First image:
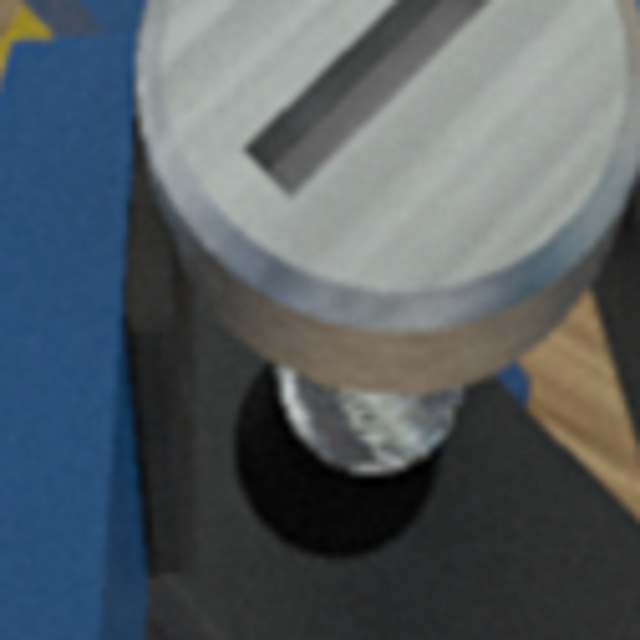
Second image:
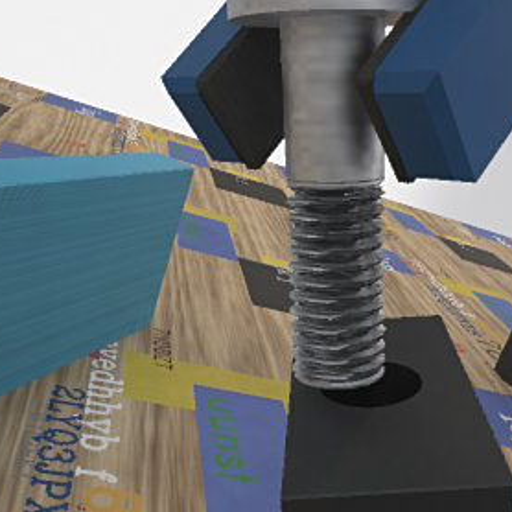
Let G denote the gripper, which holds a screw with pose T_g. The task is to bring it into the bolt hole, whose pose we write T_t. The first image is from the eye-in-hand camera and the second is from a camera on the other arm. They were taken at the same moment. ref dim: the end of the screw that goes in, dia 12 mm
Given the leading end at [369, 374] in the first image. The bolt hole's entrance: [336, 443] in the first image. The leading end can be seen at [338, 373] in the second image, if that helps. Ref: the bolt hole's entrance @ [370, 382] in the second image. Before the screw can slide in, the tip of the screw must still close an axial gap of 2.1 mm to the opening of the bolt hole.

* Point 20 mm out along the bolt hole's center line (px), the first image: [334, 332]
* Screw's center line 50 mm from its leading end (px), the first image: [392, 74]
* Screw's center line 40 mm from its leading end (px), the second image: [333, 37]
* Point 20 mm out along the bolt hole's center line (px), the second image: [364, 233]
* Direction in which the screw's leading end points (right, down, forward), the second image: [0.02, 0.95, 0.31]
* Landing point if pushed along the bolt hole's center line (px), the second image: [339, 387]
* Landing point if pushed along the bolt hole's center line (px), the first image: [369, 385]
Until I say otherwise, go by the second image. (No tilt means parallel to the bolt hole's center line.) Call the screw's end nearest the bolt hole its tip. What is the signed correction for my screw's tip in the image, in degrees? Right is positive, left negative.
2°
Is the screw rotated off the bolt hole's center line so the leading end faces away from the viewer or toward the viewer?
Toward
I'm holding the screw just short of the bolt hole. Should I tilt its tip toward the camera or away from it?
Away from the camera.
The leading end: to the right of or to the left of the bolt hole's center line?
Left
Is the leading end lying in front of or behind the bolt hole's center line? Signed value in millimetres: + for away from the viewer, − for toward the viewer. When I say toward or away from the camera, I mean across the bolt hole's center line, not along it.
-1.1
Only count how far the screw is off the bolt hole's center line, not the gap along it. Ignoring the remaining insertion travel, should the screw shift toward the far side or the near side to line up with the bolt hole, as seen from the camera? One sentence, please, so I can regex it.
It should shift toward the far side.
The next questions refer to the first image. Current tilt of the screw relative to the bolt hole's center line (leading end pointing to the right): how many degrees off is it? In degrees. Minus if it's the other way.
-1
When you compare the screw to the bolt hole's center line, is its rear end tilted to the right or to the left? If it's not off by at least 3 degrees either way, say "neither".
neither
